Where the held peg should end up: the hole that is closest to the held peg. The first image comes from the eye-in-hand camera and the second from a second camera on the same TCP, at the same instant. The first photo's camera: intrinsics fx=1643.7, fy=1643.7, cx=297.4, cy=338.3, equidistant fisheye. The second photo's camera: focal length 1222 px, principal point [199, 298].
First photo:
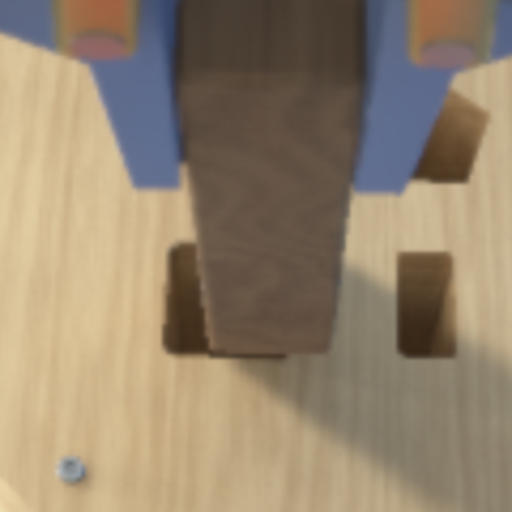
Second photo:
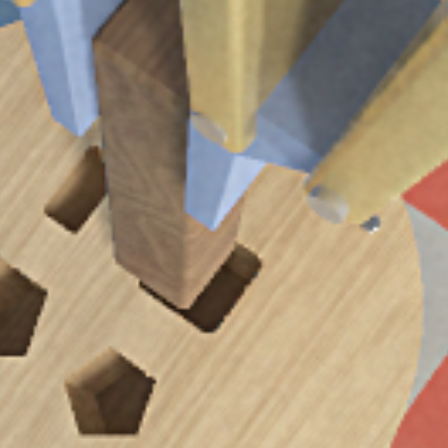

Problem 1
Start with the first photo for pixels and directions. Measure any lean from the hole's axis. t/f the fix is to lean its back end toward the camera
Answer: false
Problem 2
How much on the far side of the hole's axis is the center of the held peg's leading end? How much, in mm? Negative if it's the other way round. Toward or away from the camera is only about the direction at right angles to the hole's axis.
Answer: -0.2
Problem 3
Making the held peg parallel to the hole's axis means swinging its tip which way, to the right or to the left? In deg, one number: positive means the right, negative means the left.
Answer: -0.9
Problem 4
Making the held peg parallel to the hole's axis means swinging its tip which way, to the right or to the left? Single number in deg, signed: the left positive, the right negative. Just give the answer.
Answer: 0.9
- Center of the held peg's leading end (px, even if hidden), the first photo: [271, 296]
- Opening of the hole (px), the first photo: [230, 299]
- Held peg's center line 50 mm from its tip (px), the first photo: [271, 168]
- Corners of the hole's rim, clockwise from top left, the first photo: [170, 241], [293, 244], [292, 358], [164, 355]
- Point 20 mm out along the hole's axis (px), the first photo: [229, 235]
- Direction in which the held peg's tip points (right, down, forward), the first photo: [-0.01, 0.27, 0.96]
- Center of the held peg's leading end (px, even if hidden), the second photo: [175, 252]
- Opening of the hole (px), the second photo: [200, 271]
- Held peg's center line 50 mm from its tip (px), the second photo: [180, 158]
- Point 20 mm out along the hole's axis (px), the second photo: [193, 252]
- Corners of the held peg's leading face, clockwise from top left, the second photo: [166, 199], [231, 244], [183, 307], [118, 260]
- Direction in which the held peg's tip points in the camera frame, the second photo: [-0.04, 0.26, 0.96]
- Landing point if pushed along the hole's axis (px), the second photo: [175, 253]
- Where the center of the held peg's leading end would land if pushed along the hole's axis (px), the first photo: [271, 300]
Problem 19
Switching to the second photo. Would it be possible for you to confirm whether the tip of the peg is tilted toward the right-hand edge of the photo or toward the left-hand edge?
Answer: It is tilted toward the left-hand edge.
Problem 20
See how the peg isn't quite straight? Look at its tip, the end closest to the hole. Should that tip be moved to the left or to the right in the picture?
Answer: Right
